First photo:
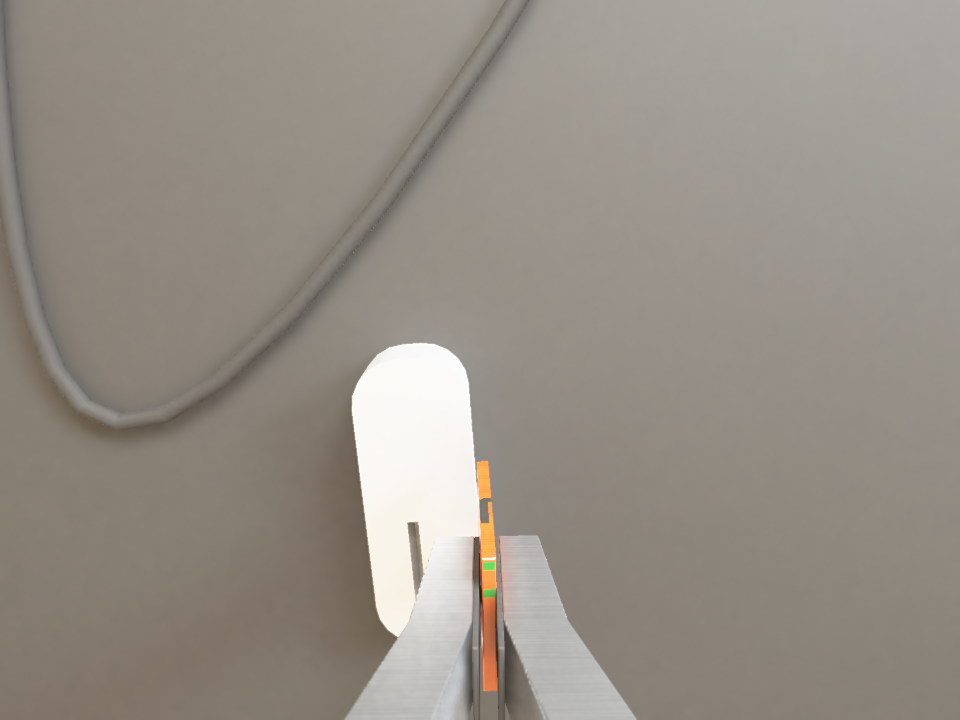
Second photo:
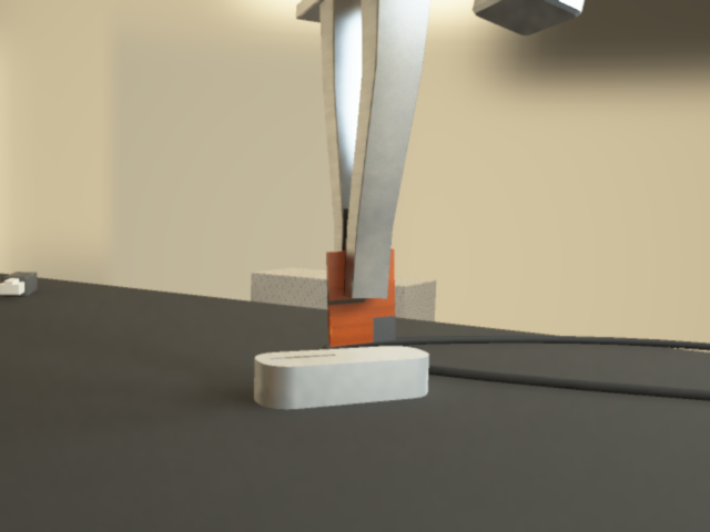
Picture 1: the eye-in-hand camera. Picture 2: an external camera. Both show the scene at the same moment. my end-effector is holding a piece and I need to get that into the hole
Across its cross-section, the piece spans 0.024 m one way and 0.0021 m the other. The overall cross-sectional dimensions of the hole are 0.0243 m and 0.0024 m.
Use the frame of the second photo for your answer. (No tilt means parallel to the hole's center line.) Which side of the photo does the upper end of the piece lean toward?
The left.
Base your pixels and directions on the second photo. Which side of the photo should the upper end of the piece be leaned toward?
The right.
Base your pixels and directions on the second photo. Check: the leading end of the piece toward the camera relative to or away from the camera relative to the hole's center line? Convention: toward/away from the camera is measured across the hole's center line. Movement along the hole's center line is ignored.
Toward
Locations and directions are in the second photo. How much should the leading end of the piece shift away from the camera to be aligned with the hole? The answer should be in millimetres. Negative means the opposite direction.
7.4
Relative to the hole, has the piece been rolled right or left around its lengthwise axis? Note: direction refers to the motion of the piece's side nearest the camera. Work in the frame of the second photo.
Left
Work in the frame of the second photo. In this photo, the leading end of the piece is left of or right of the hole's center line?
Right
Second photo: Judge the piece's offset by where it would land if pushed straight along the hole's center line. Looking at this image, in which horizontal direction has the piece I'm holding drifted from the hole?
To the right.
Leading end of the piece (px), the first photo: (483, 516)
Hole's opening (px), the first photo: (418, 573)
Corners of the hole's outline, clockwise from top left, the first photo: (407, 522), (418, 521), (428, 622), (417, 623)
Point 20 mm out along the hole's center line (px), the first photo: (410, 633)
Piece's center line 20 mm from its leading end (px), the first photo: (486, 578)
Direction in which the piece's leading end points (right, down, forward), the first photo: [-0.03, -0.29, 0.96]
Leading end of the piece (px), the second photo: (362, 343)
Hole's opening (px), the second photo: (303, 356)
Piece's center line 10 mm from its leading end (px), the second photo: (361, 314)
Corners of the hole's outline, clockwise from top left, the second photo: (269, 358), (333, 354), (336, 355), (271, 359)
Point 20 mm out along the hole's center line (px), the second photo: (305, 300)
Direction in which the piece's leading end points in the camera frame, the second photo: [0.02, 0.99, 0.11]
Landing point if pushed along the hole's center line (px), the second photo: (361, 362)
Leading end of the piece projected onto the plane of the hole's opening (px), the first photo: (482, 500)
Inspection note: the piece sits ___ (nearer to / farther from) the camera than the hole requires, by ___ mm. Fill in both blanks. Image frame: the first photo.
Nearer to, 17.5 mm
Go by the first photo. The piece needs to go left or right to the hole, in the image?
Left
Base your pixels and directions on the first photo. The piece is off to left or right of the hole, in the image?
Right
